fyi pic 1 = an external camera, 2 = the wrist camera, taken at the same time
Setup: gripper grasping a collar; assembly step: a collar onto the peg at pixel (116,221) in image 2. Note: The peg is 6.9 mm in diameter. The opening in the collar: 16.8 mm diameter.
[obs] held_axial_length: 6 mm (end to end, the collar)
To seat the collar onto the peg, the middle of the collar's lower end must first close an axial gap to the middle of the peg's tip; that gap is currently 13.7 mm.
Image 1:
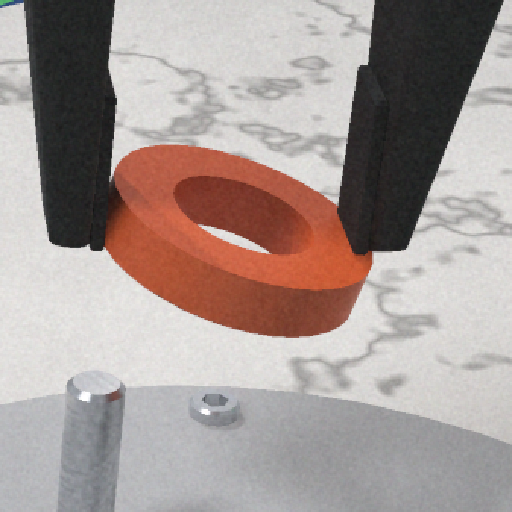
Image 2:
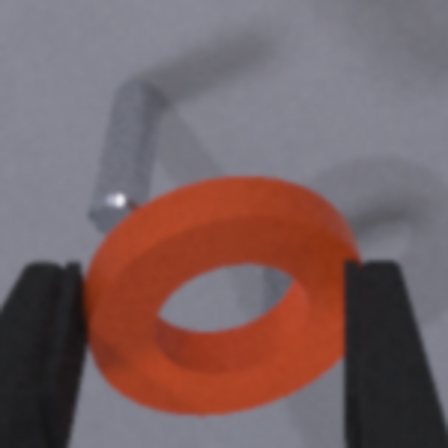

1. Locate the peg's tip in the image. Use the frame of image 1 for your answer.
[96, 382]
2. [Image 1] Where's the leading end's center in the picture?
[224, 263]
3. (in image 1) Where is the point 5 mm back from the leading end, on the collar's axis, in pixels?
[239, 225]
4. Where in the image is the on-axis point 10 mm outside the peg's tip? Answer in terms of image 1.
[103, 306]
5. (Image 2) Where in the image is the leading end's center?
[221, 278]
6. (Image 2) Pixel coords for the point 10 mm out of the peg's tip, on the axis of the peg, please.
[104, 280]
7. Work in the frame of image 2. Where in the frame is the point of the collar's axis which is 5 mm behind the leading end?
[230, 311]
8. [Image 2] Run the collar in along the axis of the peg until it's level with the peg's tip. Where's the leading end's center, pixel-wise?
[229, 196]
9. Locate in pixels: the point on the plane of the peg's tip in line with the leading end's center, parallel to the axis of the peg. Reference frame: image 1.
[212, 367]
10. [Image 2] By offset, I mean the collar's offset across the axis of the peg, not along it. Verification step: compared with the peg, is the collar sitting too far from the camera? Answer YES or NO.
NO
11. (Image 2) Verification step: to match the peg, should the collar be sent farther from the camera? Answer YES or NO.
YES
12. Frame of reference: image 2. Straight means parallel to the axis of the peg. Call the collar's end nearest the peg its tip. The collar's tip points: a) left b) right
a
